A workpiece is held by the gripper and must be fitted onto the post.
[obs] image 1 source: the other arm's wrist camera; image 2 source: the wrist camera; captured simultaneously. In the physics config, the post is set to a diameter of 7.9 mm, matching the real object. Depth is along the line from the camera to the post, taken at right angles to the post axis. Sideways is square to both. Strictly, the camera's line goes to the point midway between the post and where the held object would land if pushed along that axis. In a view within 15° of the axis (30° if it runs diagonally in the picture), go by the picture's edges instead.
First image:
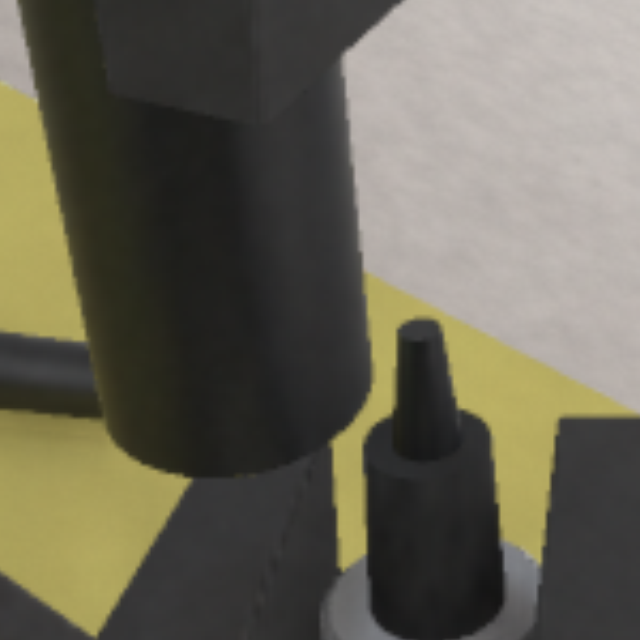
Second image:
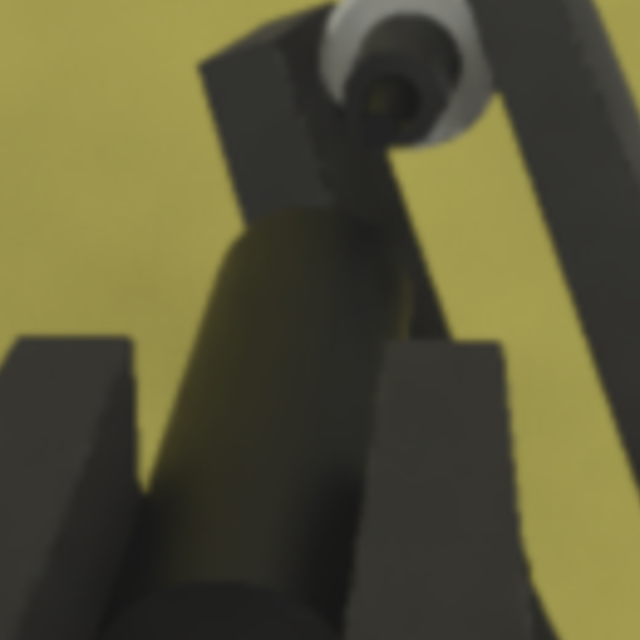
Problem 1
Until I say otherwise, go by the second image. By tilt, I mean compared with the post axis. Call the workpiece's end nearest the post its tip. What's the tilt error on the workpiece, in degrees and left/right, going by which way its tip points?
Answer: 6° left

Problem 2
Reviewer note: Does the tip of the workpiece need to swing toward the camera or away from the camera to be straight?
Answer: The tip needs to swing 5° away from the camera.

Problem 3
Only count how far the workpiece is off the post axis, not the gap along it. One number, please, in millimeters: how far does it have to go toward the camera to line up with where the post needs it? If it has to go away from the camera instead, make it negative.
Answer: +11.5 mm

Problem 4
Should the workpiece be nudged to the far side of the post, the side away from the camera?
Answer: No

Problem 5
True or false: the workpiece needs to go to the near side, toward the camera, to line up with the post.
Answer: True
